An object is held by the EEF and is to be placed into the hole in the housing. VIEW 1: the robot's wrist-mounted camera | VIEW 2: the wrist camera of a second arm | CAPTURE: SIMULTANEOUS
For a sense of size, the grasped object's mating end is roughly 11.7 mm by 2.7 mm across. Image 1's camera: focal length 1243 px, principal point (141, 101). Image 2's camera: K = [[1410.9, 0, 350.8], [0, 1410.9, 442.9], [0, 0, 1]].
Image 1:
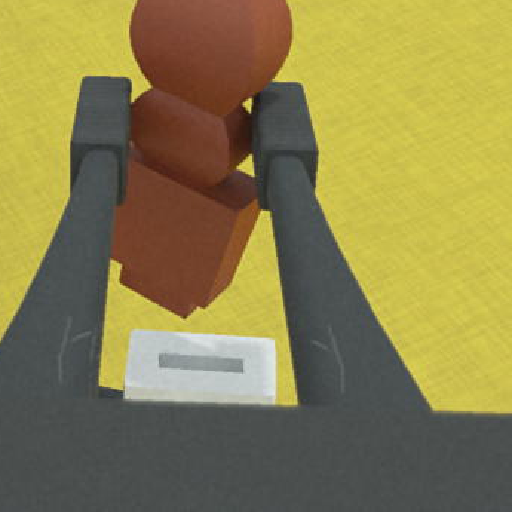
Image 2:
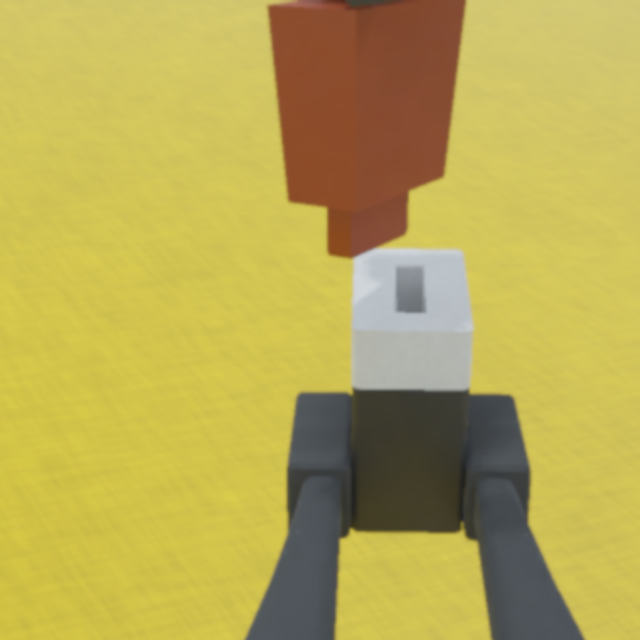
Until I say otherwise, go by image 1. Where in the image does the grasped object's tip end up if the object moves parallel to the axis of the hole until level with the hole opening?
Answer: (155, 337)
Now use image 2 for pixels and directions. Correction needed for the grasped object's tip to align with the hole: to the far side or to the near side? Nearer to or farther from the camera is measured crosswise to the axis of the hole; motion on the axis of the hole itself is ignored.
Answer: far side
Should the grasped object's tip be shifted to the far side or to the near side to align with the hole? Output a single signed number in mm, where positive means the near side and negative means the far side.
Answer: -6.9
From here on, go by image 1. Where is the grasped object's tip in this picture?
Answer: (156, 297)
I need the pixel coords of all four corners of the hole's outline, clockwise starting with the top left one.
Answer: (159, 351), (243, 357), (243, 372), (157, 366)
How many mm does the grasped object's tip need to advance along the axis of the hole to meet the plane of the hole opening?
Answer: 7.5 mm
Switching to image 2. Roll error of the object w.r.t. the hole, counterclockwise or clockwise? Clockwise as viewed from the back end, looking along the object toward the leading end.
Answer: clockwise
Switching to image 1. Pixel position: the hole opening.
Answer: (201, 361)
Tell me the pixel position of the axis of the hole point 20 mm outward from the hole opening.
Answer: (207, 248)
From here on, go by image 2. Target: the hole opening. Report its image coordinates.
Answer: (410, 287)
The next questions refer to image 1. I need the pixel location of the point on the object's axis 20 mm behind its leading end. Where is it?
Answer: (180, 183)
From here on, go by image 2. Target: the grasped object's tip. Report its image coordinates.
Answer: (368, 245)
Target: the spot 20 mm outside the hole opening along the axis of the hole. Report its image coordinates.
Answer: (415, 99)
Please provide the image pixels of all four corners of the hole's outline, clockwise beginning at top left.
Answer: (395, 265), (423, 265), (426, 312), (396, 311)
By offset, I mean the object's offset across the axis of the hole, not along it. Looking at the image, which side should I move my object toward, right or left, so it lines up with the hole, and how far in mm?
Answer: Right, 4.4 mm
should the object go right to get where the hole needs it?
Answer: yes
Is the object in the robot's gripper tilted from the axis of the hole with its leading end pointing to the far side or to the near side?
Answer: near side
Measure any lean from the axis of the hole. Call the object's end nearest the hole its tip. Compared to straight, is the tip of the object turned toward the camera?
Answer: Yes
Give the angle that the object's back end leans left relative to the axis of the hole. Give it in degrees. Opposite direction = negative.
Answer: 0
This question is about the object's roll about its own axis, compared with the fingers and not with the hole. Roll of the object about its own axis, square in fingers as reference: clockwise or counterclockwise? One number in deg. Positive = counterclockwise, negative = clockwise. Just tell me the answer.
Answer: -32
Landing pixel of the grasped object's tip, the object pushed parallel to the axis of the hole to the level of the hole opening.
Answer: (367, 314)
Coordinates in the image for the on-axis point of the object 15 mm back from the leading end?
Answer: (371, 88)
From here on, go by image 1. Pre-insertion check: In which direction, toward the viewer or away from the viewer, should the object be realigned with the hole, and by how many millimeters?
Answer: Toward the viewer, 4.6 mm
